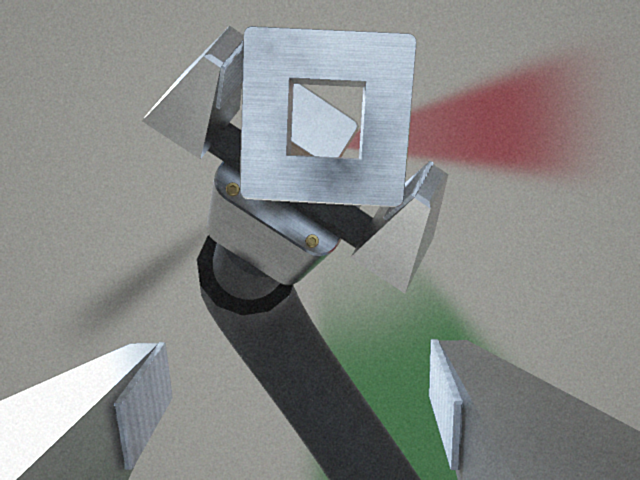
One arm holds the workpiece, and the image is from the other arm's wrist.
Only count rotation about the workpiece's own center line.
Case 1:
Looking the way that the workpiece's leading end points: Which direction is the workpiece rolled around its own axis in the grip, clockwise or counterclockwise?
Clockwise
